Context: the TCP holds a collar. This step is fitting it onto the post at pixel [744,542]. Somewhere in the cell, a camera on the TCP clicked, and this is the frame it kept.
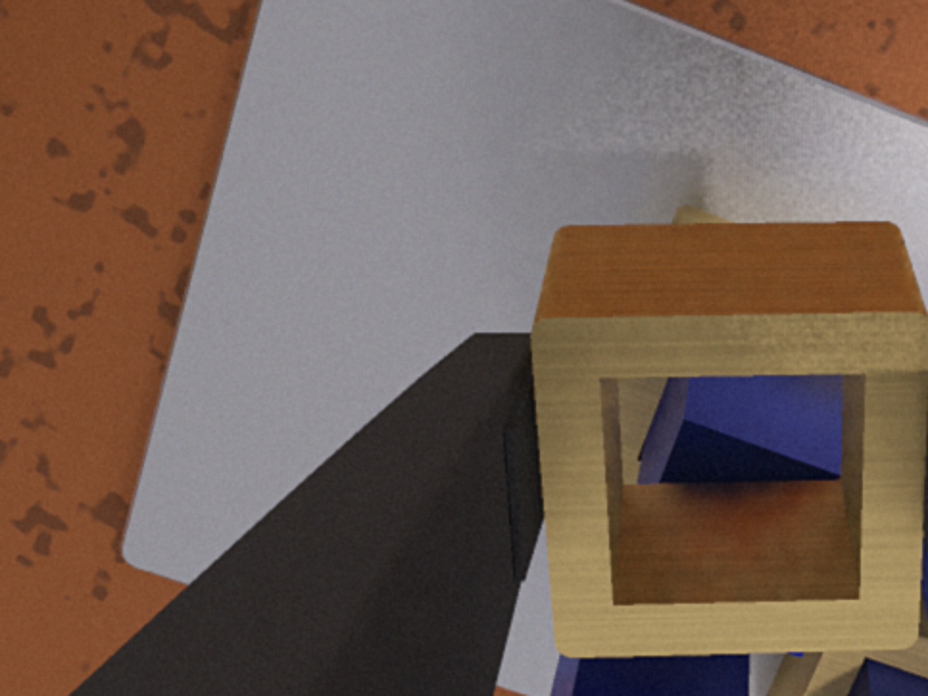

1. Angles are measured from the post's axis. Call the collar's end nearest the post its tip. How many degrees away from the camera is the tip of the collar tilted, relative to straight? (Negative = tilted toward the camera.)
-4.5°
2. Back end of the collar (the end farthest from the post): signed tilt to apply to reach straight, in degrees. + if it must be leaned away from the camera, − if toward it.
-4.5°
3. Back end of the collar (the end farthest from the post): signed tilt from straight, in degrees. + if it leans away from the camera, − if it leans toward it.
4.5°
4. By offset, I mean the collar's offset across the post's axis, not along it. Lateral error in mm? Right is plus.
-2.1 mm
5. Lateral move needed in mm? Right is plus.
2.1 mm
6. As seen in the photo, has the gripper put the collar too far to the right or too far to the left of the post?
It has put it too far to the left.
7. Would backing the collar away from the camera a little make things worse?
No
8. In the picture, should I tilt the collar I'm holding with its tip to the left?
No
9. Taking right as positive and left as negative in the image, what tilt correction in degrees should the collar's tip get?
2.4°
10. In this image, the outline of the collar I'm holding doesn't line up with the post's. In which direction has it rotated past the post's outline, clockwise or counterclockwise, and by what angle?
Counterclockwise, 21.4°.
